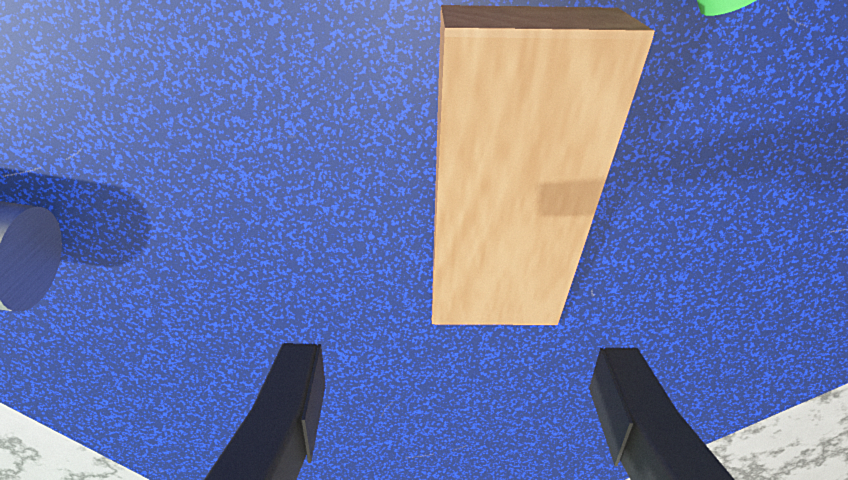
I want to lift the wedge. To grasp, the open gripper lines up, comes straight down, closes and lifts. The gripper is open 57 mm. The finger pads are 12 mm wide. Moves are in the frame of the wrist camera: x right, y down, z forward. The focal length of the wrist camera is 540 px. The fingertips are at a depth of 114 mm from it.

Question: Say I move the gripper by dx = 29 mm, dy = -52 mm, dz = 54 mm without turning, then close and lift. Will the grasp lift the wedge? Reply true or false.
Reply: false

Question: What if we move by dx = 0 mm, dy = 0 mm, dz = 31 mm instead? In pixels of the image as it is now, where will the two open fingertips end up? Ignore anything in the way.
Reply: (344, 338) and (556, 341)

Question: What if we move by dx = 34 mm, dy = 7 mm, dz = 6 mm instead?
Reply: (483, 390) and (738, 393)
